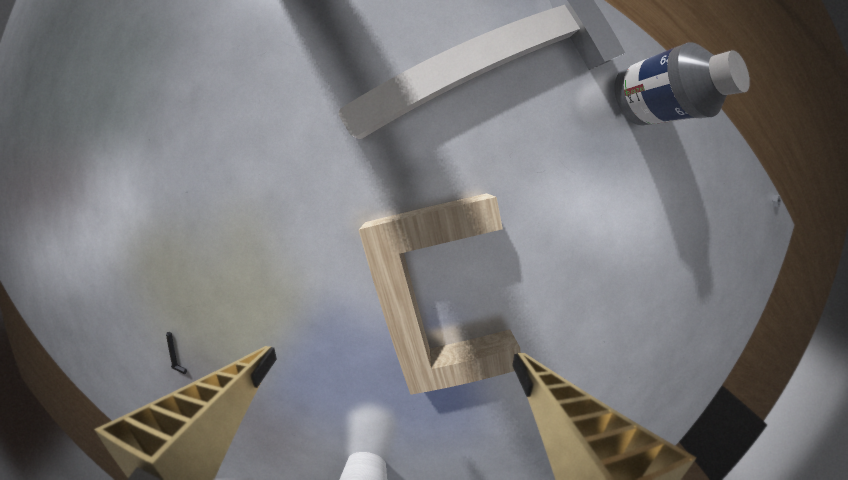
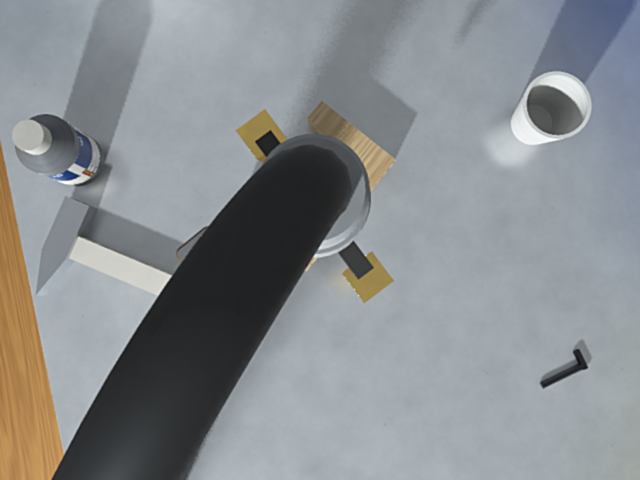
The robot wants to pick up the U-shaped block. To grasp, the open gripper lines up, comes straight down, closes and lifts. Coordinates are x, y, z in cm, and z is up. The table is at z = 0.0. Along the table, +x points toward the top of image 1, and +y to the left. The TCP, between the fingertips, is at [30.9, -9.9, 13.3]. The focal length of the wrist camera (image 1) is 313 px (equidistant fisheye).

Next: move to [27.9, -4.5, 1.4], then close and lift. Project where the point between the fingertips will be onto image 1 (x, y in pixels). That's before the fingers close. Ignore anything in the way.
[338, 306]

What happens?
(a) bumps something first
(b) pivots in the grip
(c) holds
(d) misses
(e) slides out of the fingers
a

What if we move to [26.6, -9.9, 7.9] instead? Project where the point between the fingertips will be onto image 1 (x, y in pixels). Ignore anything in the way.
[400, 369]

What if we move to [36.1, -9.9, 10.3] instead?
[392, 221]
